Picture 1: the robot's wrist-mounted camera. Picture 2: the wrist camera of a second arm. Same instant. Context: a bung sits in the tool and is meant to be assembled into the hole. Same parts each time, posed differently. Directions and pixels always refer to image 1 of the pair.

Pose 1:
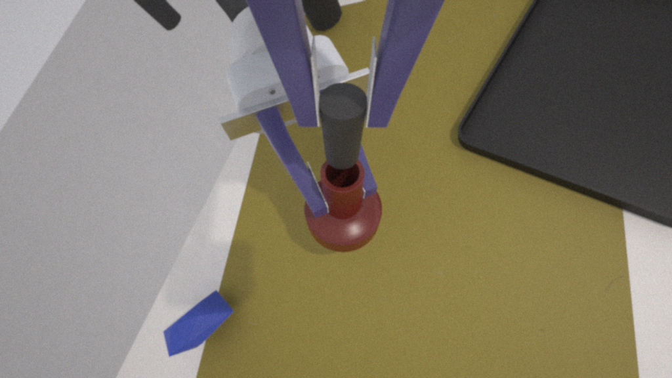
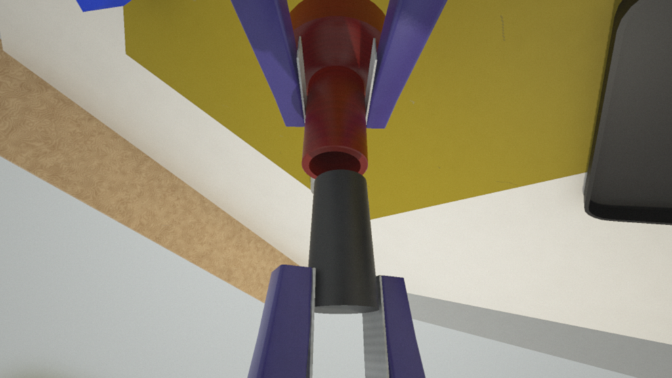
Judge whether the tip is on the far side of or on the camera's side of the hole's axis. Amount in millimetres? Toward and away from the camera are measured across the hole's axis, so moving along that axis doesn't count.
5.2 mm to the far side
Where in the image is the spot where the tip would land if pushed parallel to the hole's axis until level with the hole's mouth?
(342, 164)
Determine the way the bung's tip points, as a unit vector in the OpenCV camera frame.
[0.01, 0.45, 0.89]
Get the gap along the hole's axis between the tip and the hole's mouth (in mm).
10.3

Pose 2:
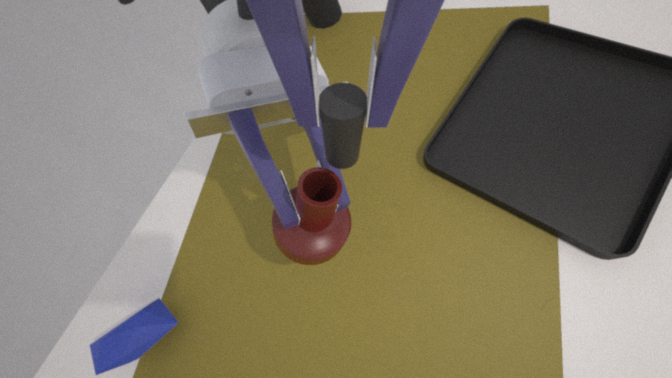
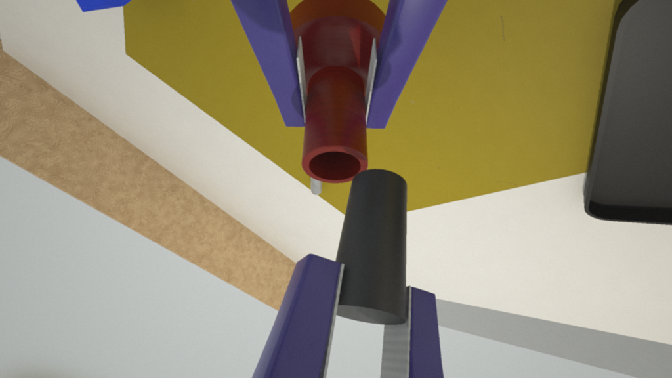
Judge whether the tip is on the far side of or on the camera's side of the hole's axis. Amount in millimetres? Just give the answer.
15.6 mm to the far side
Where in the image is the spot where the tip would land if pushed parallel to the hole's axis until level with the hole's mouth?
(338, 166)
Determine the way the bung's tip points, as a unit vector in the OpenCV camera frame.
[0.01, 0.45, 0.89]
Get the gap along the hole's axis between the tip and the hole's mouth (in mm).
12.9

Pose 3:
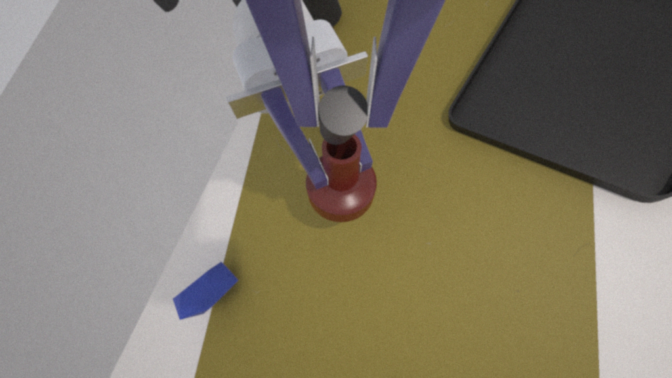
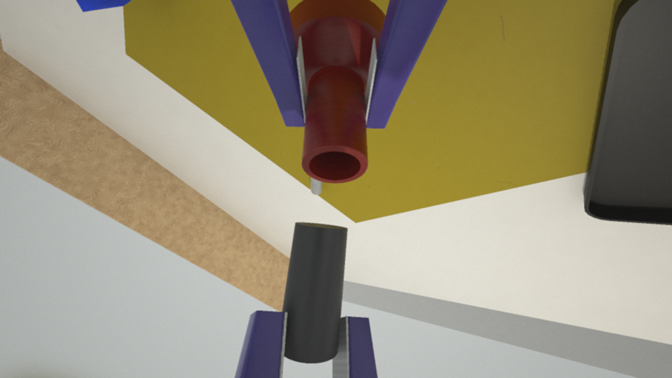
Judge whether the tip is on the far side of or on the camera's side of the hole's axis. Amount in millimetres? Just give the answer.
3.2 mm to the camera's side
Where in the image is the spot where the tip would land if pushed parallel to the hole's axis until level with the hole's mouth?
(336, 150)
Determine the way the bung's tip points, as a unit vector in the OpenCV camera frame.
[-0.08, -0.03, 1.00]
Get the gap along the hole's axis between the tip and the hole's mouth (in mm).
23.6

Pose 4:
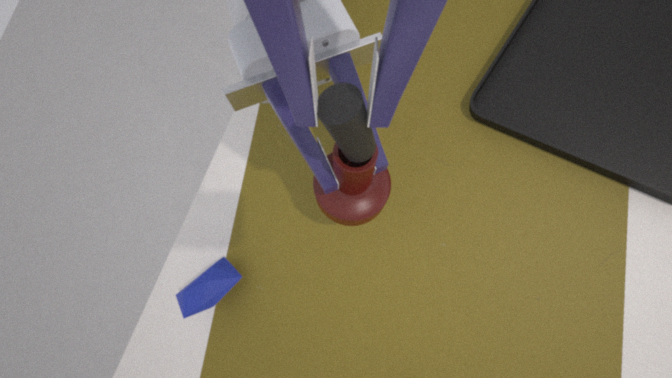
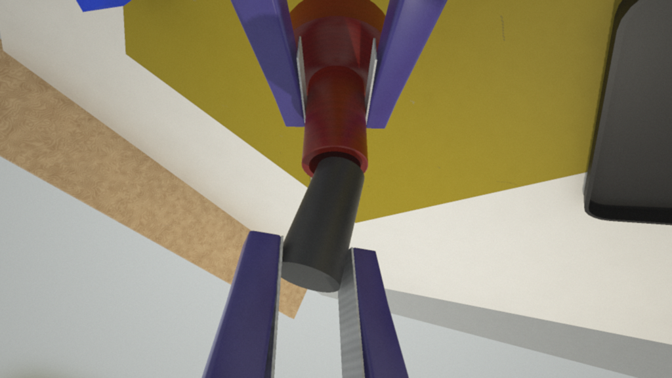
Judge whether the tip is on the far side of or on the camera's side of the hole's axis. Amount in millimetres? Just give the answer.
1.2 mm to the far side
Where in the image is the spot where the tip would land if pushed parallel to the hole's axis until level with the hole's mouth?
(359, 149)
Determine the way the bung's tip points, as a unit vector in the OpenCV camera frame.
[0.29, 0.32, 0.90]
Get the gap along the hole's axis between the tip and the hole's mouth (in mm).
3.3

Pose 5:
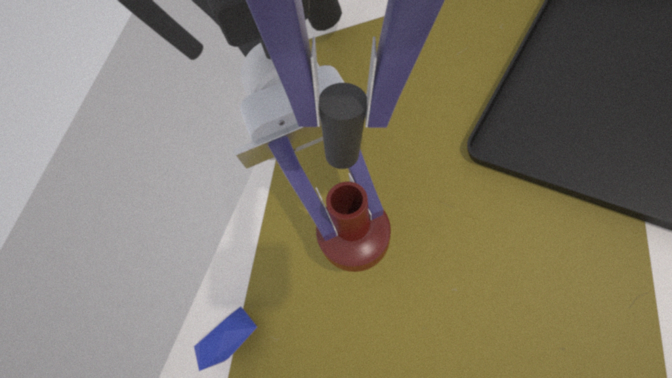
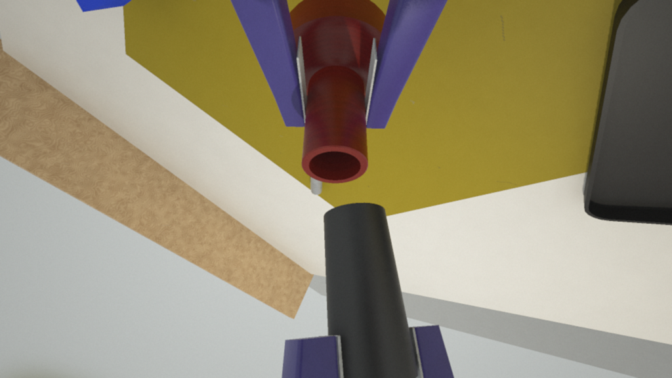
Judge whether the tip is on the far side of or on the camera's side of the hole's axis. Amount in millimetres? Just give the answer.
14.6 mm to the far side
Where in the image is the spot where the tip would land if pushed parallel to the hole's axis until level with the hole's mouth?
(346, 178)
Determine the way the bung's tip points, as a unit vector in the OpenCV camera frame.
[0.01, 0.45, 0.89]
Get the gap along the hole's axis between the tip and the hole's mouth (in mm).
26.2
